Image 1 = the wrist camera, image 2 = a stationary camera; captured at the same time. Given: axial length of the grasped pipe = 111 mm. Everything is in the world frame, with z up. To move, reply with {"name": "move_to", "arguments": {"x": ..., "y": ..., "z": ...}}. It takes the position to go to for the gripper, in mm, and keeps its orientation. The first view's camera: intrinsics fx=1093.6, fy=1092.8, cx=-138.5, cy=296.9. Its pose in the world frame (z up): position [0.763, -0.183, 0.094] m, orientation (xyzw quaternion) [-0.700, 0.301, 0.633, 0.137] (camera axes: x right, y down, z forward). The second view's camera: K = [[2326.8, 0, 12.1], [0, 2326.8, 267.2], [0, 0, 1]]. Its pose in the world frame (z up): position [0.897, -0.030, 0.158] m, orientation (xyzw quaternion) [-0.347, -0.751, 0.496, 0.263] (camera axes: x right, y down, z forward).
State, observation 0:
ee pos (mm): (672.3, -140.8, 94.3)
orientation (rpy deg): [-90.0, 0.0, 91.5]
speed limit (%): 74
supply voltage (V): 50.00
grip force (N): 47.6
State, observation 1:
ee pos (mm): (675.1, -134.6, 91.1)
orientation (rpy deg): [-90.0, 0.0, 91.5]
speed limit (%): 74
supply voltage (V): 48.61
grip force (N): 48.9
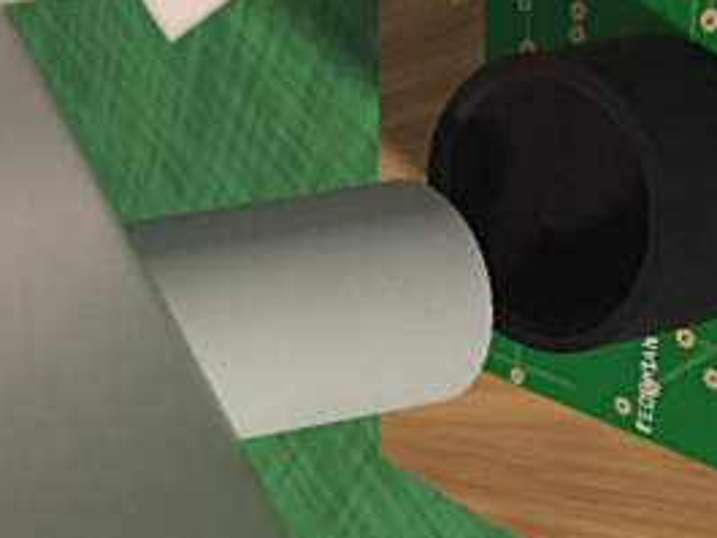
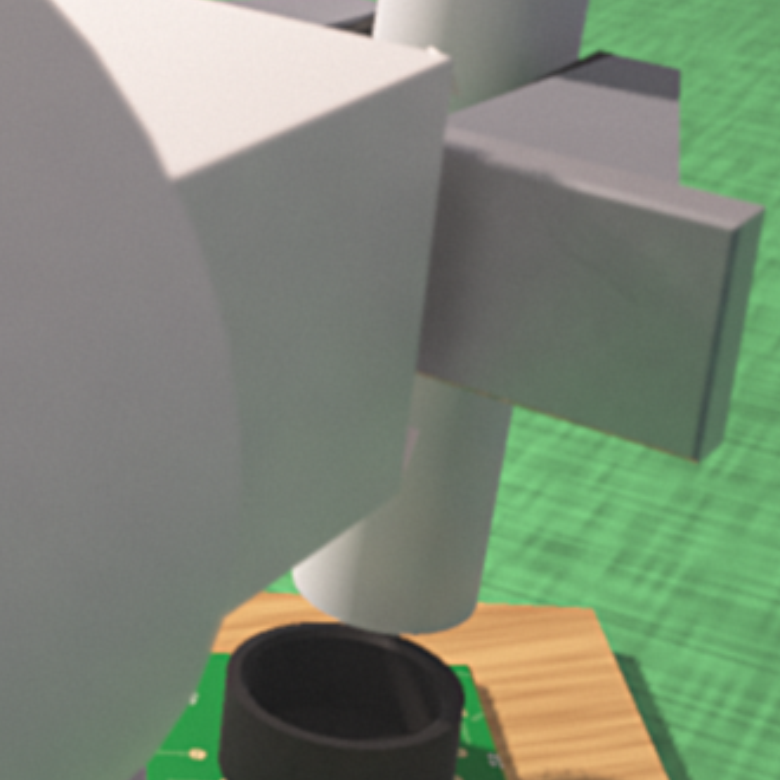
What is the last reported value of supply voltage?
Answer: 48.61 V
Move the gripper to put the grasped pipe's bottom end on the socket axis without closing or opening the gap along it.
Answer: {"name": "move_to", "arguments": {"x": 683.8, "y": -133.6, "z": 91.1}}
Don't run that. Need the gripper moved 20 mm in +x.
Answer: {"name": "move_to", "arguments": {"x": 695.1, "y": -134.6, "z": 91.1}}
